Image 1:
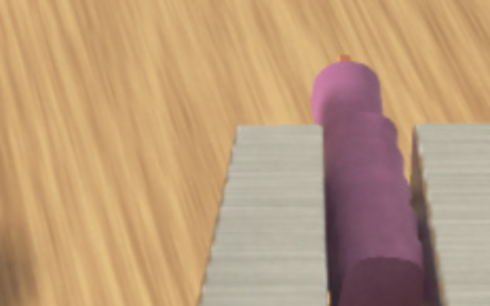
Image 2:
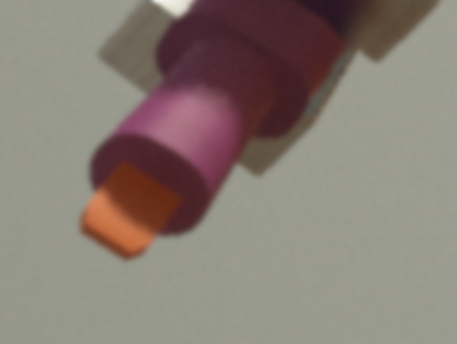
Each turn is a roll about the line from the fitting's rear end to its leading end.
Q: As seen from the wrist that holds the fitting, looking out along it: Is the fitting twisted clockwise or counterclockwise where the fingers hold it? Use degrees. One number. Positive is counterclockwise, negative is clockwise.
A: -8
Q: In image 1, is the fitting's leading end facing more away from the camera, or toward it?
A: Away
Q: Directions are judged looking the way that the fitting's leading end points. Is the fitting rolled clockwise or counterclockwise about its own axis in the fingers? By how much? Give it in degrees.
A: Clockwise, 8°
